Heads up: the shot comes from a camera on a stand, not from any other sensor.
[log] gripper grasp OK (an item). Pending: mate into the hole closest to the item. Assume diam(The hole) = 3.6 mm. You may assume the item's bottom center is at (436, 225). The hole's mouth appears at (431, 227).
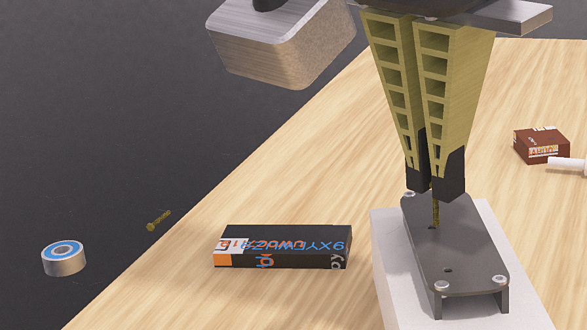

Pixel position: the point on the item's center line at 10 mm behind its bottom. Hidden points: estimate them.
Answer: (435, 206)

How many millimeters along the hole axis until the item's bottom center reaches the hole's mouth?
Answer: 0.7 mm

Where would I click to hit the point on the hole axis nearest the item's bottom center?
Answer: (431, 225)

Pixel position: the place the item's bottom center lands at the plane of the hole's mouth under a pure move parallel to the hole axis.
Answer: (436, 226)
